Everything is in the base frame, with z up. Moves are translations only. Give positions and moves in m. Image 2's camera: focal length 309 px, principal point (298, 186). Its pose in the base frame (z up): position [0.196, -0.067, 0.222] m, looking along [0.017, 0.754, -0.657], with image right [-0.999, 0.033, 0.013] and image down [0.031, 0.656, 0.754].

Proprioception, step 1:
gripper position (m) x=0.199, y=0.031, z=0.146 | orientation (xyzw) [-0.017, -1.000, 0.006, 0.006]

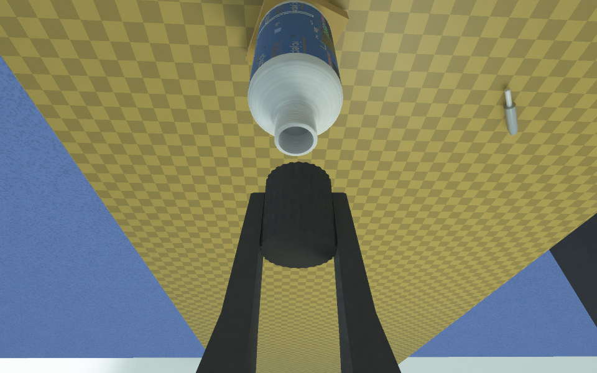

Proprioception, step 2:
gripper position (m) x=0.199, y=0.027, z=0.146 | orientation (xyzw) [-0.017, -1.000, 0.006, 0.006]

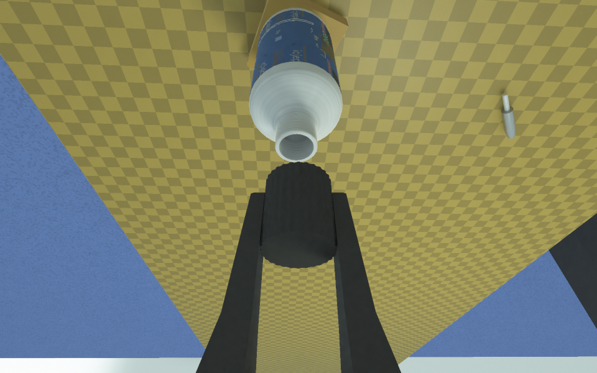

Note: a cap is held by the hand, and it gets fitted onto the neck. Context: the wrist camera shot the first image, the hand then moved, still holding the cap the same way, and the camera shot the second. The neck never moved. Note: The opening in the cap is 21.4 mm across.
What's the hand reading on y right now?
0.027
